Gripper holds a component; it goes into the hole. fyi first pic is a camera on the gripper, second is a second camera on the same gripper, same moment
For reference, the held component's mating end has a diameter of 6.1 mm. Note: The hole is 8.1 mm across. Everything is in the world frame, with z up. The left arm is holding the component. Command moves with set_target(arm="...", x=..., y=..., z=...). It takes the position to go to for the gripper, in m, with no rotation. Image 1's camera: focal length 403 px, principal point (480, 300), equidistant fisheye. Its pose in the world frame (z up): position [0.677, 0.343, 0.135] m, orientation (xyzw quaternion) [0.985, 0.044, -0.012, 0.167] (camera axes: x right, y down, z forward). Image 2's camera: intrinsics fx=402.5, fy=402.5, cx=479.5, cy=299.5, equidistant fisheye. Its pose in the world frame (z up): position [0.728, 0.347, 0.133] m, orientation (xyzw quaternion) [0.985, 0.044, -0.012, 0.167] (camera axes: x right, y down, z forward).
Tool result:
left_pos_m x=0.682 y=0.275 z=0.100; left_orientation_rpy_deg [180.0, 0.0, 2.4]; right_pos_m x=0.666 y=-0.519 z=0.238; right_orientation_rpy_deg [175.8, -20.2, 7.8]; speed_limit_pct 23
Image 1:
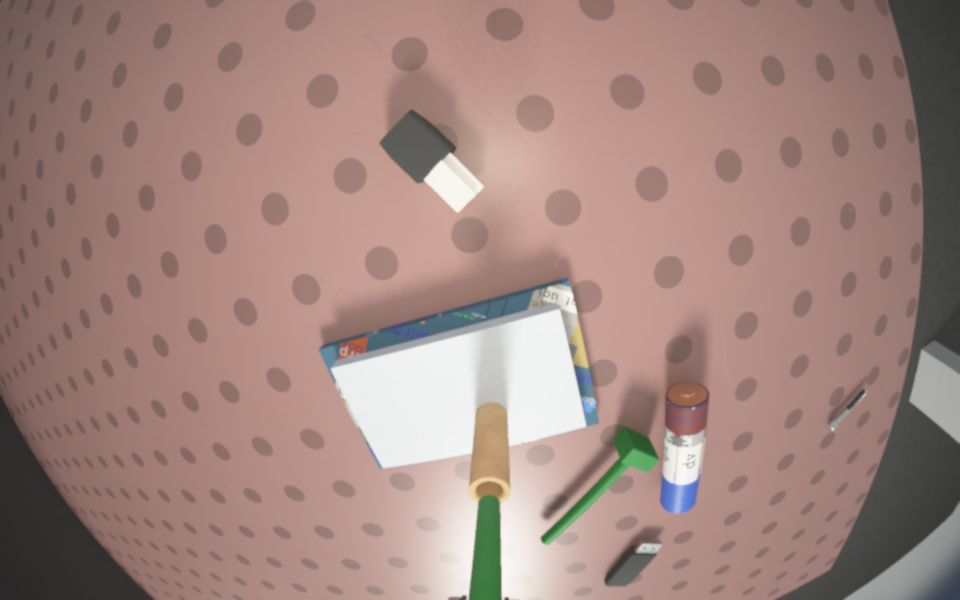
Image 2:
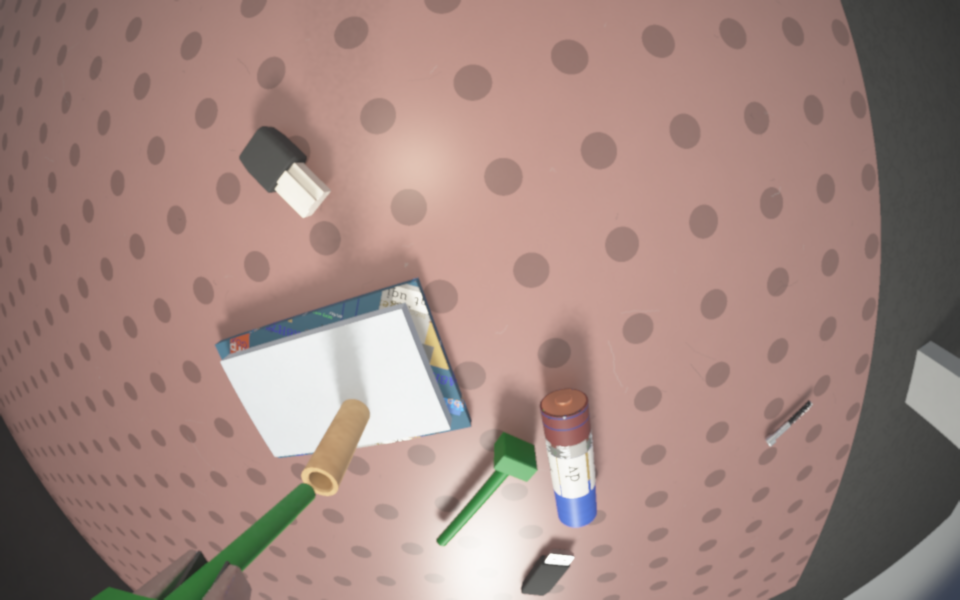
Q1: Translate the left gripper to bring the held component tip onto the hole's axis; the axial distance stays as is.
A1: set_target(arm="left", x=0.682, y=0.271, z=0.100)
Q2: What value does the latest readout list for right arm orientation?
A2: [175.8, -20.2, 7.8]
